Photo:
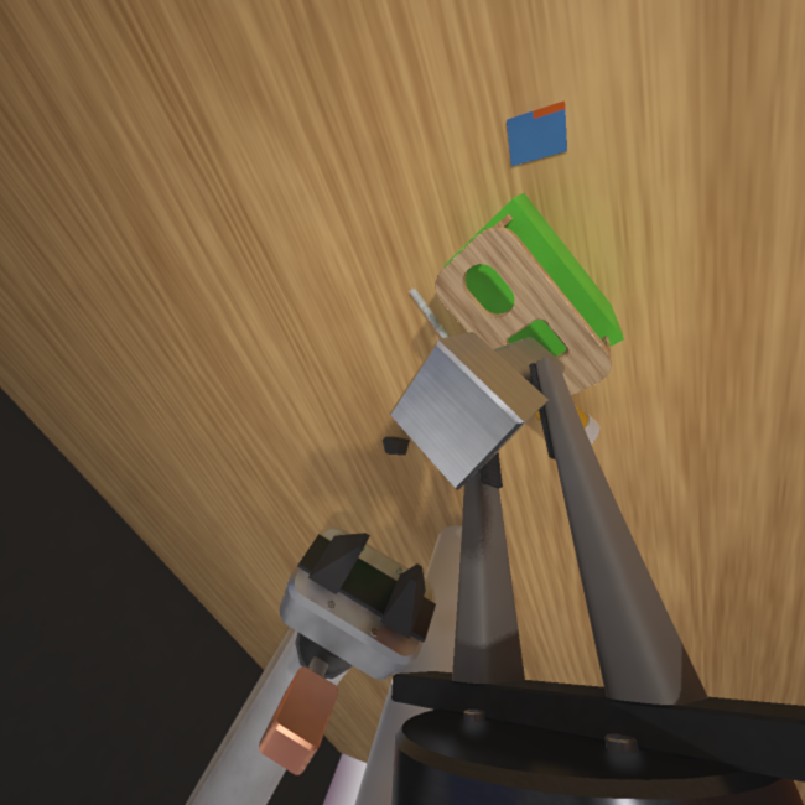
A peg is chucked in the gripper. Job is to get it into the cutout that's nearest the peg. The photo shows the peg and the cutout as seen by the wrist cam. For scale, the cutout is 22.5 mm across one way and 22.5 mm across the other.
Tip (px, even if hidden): (532, 368)
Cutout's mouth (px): (535, 347)
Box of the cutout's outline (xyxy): [502, 317, 570, 375]
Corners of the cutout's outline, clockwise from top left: (502, 342), (540, 317), (570, 353), (531, 375)
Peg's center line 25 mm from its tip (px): (510, 381)
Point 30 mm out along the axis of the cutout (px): (526, 380)
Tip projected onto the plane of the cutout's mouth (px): (537, 348)
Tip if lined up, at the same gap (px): (529, 368)

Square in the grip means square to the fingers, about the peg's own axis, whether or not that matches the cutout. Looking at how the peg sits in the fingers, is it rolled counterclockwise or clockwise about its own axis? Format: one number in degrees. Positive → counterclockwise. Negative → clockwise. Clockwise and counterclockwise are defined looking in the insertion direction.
+18

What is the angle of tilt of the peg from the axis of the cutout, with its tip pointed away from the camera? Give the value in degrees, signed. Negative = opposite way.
+16

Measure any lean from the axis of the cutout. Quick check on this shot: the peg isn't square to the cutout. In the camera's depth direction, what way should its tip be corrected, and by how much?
Toward the camera, 16°

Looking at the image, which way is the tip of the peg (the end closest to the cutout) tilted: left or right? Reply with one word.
right

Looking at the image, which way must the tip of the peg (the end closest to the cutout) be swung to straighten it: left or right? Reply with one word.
left

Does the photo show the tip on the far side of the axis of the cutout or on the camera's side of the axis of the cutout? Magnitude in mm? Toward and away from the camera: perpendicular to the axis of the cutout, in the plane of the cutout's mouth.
0 mm

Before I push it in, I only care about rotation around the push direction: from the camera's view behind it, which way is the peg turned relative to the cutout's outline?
Counterclockwise
